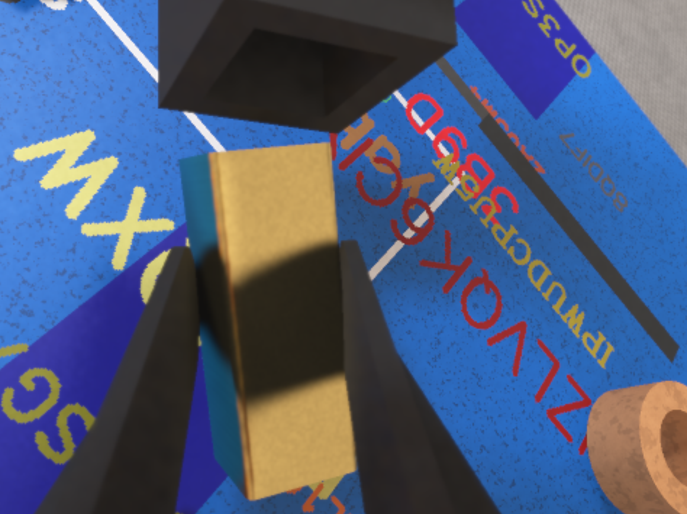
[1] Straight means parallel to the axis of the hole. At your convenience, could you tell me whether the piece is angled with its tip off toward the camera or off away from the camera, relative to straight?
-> Toward

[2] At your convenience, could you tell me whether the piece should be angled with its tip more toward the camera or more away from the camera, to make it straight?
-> Away

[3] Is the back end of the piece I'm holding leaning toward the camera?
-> No.

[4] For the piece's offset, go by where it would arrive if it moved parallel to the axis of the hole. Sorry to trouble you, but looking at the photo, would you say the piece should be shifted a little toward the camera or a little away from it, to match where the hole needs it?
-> toward

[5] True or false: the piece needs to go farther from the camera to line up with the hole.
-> False

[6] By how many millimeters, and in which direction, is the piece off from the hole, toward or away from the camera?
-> 15.5 mm away from the camera

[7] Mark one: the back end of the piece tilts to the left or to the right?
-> right

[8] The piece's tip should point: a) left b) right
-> b

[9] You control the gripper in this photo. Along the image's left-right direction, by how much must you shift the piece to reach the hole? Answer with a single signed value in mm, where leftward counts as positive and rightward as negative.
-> -7.0 mm

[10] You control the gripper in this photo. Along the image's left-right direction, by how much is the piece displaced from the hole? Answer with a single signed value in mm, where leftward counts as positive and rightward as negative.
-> +7.0 mm

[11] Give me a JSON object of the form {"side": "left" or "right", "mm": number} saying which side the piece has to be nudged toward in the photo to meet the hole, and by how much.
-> {"side": "right", "mm": 7.0}
